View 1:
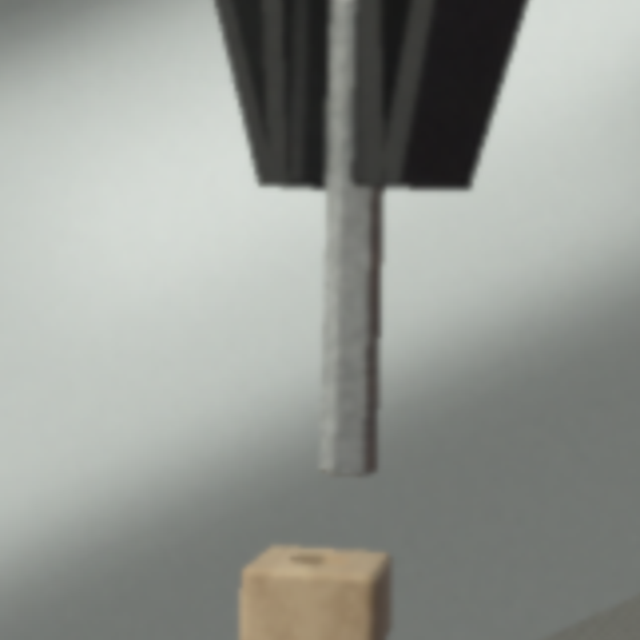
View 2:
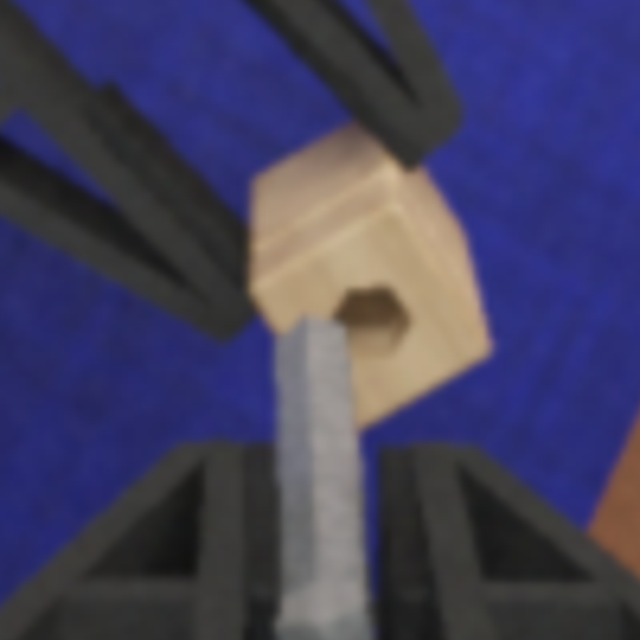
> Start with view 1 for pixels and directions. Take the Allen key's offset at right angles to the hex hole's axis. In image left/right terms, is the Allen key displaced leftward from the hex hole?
No
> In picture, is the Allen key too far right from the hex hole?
Yes
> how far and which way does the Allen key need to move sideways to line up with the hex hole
2.1 mm left
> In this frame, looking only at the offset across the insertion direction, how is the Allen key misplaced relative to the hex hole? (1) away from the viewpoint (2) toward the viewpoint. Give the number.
2
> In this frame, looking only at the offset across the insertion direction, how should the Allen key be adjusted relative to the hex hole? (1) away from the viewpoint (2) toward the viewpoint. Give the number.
1
